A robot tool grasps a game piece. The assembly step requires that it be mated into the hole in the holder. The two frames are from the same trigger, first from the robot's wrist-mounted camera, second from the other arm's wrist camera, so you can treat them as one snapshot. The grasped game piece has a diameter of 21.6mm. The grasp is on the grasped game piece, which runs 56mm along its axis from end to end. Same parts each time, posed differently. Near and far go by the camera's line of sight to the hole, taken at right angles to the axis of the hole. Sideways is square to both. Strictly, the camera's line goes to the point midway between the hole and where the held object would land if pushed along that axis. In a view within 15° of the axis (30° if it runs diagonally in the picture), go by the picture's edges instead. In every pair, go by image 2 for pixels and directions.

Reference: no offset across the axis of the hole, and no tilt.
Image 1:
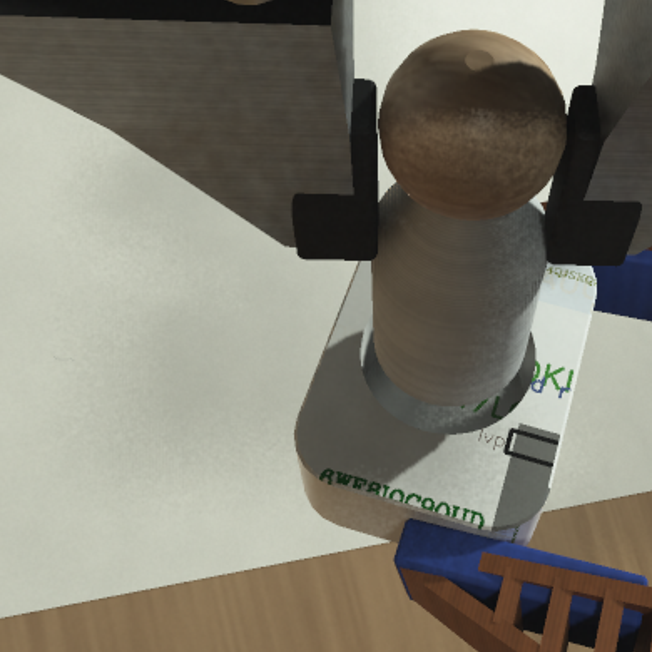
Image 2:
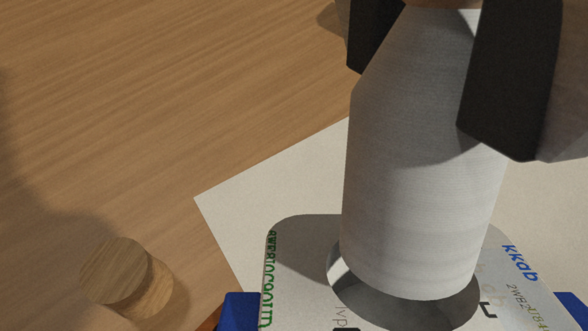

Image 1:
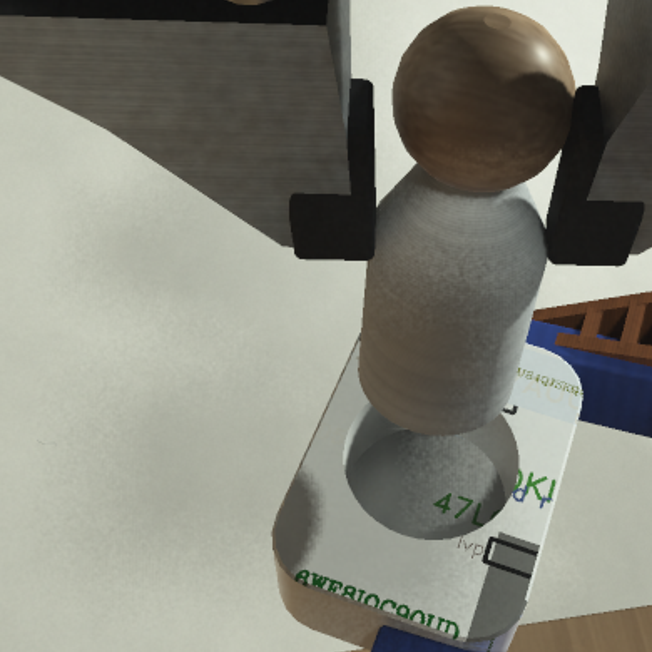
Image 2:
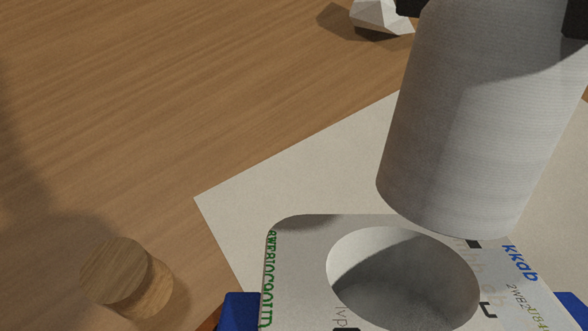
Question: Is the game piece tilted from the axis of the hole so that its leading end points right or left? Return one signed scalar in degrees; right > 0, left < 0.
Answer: -7

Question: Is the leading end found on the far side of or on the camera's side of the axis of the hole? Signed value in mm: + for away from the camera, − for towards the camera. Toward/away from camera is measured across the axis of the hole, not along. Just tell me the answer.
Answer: 4.1

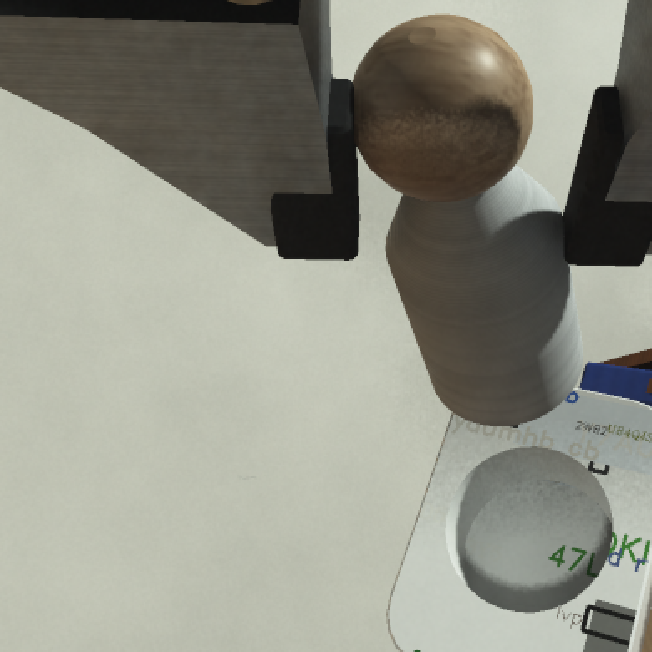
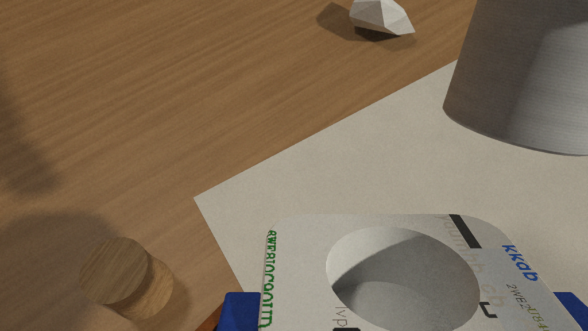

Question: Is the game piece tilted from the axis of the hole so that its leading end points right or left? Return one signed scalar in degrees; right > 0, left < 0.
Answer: -6

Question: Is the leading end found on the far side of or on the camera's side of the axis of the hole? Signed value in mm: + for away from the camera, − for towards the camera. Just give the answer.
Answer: 10.3

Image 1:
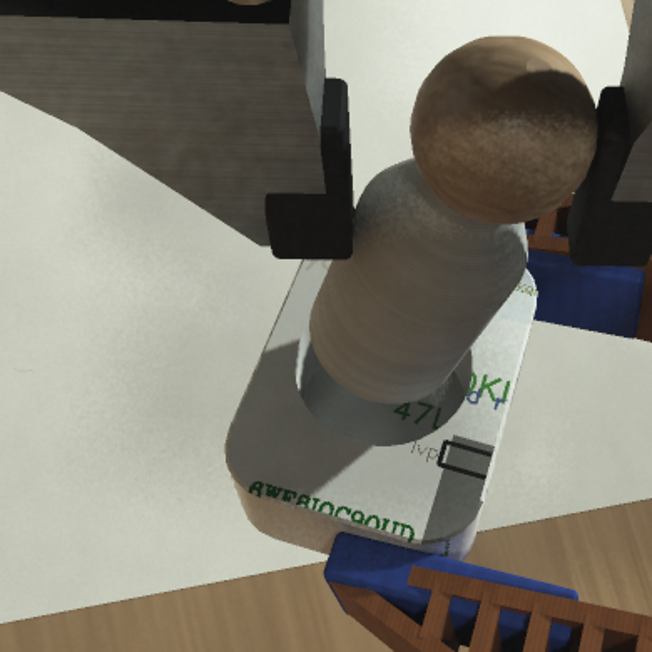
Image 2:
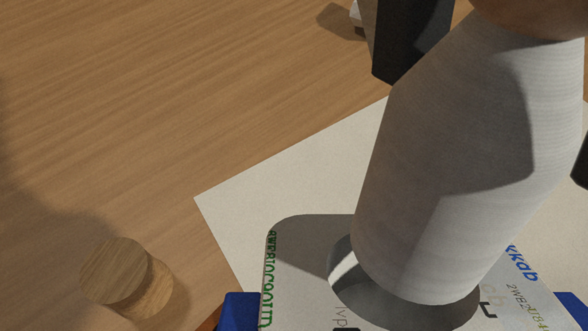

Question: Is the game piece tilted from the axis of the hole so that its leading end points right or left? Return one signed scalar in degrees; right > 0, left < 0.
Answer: -9

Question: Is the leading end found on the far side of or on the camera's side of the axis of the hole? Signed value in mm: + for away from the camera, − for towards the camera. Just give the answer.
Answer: 1.1
